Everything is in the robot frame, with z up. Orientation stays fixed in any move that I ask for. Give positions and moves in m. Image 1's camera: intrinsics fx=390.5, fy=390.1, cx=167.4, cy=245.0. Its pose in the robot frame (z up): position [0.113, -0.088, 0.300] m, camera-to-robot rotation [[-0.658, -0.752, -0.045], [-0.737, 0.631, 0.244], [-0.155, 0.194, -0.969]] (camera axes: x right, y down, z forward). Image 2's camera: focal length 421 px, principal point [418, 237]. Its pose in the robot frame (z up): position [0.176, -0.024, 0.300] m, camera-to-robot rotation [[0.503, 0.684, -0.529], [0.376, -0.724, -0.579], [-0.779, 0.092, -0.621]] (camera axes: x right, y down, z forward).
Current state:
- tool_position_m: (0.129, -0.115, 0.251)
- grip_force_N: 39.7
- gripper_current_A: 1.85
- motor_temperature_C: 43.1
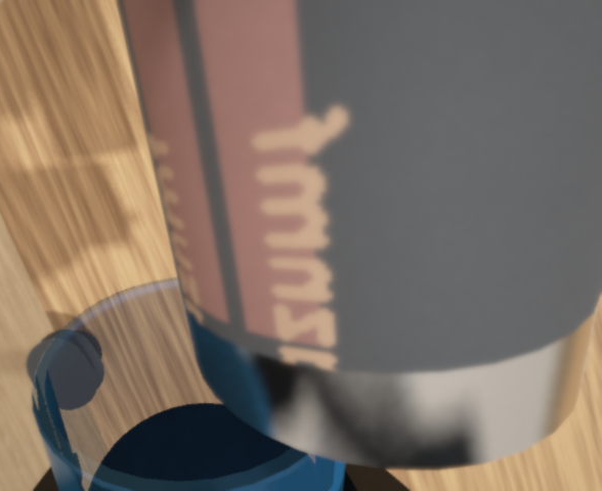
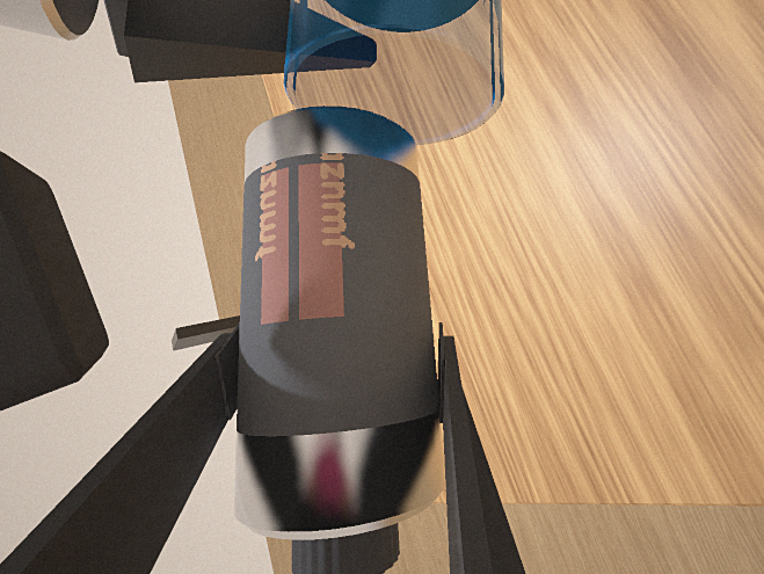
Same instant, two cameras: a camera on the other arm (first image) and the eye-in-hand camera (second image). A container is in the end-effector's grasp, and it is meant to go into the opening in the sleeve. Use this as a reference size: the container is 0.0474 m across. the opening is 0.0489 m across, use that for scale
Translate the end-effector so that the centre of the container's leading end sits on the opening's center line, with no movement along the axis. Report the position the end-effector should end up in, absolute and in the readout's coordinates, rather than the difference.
(0.145, -0.095, 0.248)
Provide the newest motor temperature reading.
43.1 C
